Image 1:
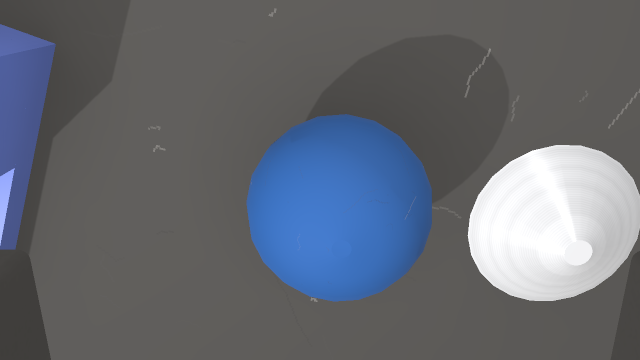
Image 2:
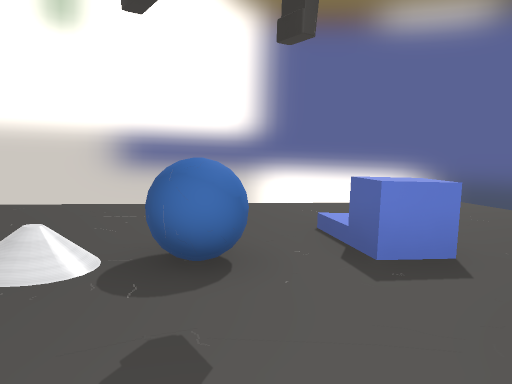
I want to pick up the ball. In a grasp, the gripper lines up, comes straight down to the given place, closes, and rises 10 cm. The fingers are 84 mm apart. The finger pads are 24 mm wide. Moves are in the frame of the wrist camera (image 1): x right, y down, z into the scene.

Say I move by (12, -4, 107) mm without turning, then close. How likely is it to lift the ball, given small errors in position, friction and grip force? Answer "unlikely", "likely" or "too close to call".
likely

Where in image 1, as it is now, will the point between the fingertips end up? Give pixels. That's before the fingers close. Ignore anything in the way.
(358, 231)

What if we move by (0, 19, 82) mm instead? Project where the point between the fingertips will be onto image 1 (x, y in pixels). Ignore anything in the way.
(324, 318)

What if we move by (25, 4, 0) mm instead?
(496, 354)

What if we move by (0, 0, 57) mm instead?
(324, 268)

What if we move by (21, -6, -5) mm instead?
(482, 298)

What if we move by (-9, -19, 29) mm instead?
(282, 196)

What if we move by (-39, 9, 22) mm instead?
(116, 348)
